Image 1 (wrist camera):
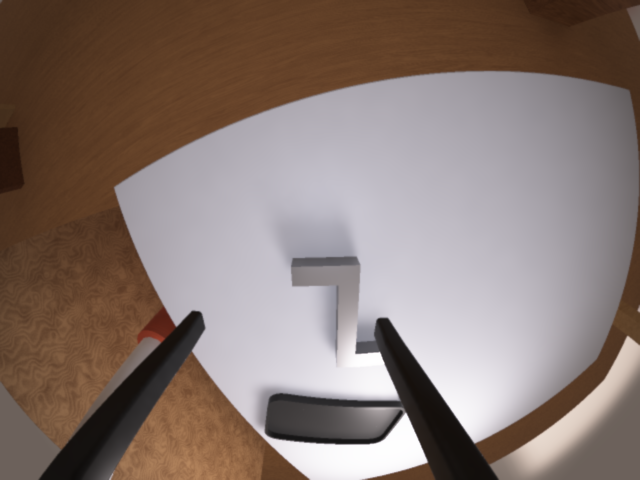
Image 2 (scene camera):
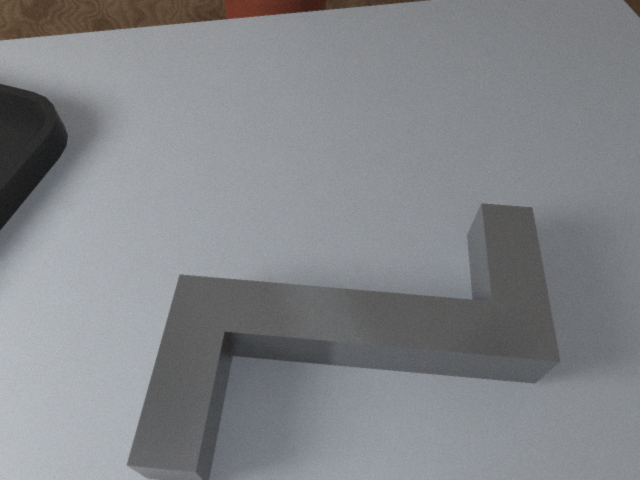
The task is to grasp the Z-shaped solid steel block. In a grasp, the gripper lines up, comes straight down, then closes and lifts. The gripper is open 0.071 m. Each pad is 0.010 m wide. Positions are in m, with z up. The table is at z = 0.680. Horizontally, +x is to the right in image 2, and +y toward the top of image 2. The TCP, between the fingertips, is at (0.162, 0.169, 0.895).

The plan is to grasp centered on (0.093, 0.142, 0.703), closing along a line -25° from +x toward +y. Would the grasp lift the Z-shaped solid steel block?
No.
